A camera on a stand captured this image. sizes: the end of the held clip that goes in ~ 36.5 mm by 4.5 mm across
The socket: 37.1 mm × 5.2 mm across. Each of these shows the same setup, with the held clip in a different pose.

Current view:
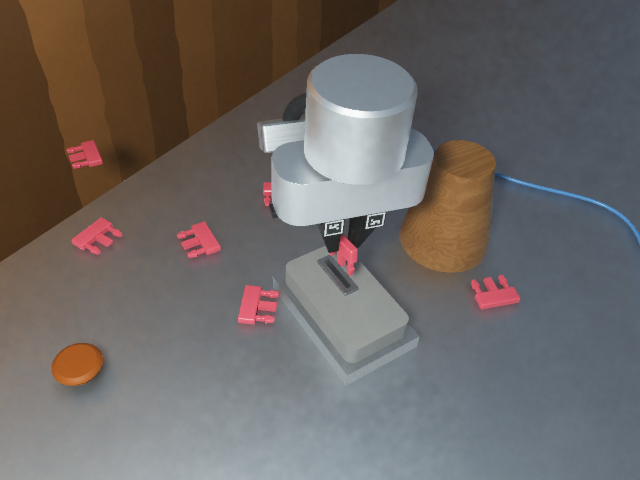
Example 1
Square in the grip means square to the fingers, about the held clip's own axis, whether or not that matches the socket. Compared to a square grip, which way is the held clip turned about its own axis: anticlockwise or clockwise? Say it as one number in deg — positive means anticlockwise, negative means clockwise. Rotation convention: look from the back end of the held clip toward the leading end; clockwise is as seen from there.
15
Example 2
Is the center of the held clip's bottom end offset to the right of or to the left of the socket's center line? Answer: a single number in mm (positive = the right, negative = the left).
2.4
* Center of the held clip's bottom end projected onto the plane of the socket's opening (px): (340, 273)

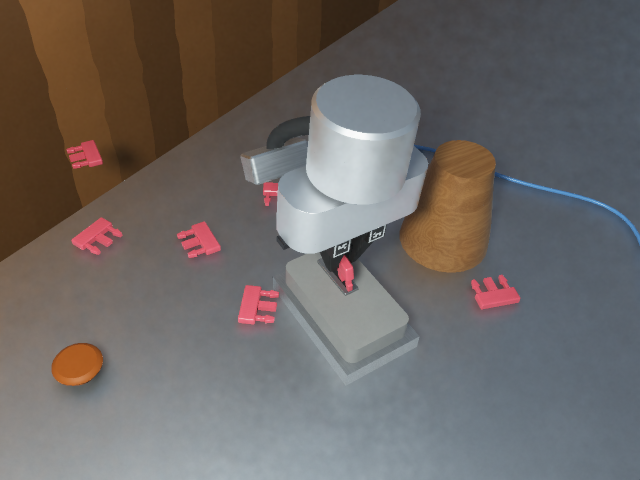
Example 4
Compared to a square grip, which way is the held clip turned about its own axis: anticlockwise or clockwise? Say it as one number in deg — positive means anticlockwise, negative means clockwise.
-10
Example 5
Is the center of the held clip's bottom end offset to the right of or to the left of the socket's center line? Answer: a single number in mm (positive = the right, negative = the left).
4.8
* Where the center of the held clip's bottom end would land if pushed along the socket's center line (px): (342, 279)

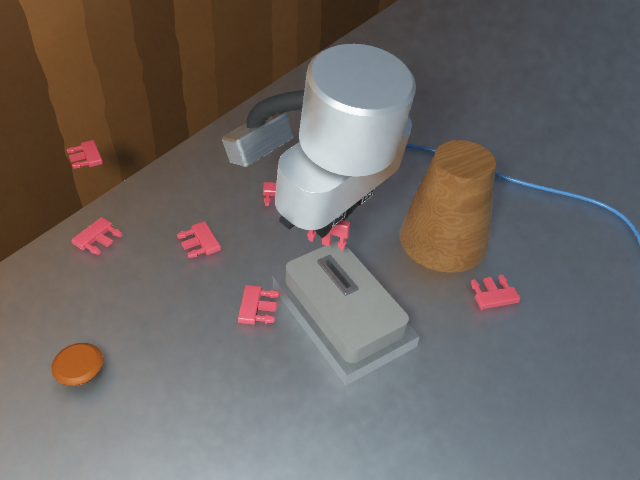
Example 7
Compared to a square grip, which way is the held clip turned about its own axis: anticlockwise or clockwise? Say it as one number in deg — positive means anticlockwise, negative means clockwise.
21
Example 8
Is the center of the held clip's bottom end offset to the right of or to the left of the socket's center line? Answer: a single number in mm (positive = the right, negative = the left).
-12.1
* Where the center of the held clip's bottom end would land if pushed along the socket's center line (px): (325, 256)

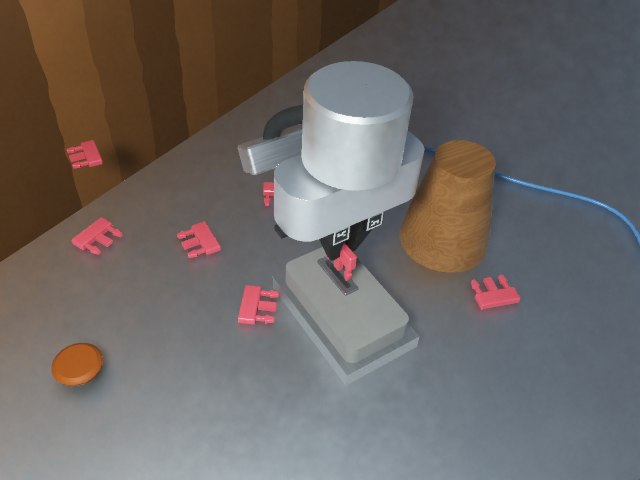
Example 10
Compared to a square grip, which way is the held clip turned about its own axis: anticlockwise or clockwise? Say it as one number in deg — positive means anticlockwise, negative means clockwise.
0
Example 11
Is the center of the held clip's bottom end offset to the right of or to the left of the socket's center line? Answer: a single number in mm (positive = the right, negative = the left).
0.0
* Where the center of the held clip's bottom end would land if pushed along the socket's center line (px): (337, 273)

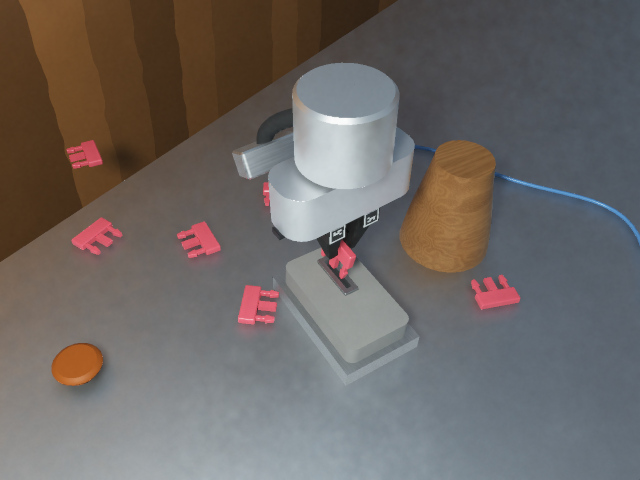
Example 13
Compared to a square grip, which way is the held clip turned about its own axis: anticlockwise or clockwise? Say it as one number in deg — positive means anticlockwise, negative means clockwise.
0
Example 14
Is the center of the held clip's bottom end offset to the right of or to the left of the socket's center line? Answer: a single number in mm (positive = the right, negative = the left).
-4.8
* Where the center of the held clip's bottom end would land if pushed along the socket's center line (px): (332, 267)

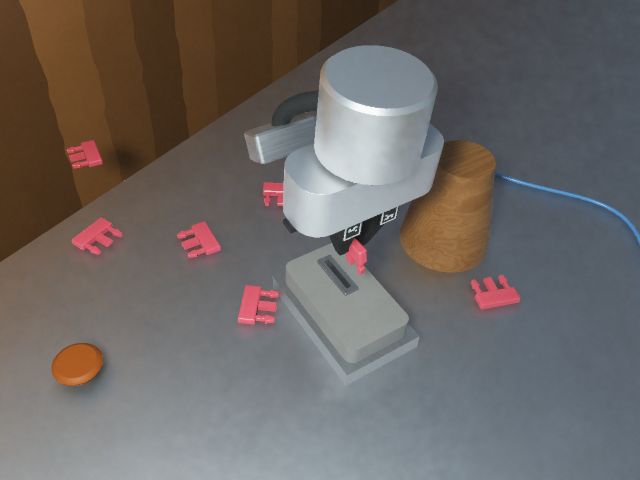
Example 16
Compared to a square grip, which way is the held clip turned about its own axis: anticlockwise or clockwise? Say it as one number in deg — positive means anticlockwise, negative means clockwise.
0
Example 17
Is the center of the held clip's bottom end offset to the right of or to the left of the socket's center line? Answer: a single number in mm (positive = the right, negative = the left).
10.6
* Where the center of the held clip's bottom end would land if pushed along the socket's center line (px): (348, 285)

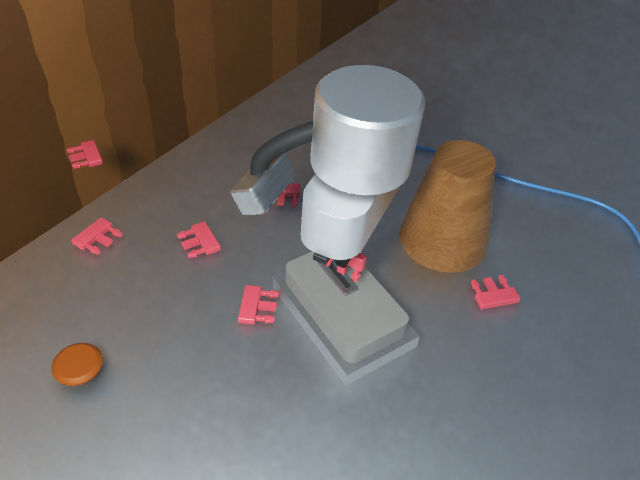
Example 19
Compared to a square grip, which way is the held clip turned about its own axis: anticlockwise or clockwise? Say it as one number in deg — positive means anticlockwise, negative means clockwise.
-10
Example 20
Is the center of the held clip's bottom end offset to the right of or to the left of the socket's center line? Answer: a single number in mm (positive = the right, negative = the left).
3.6
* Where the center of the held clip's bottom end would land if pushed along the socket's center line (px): (341, 277)

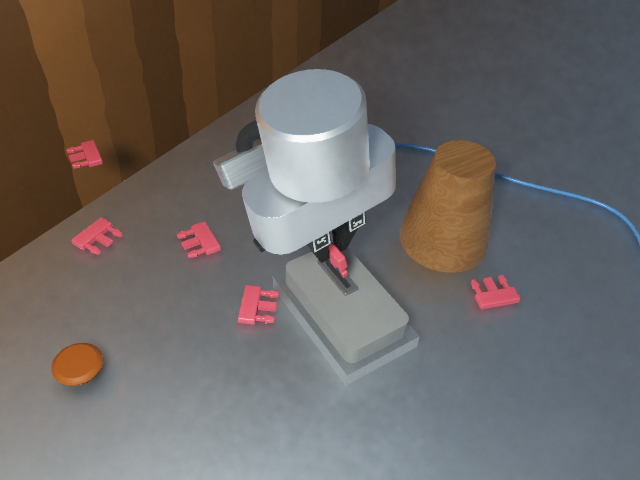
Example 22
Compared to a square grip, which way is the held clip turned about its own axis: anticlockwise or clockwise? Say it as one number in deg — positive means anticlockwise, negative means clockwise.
0
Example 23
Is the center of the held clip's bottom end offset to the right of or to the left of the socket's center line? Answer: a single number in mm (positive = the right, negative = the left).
-2.6
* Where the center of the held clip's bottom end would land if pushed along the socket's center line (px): (334, 270)
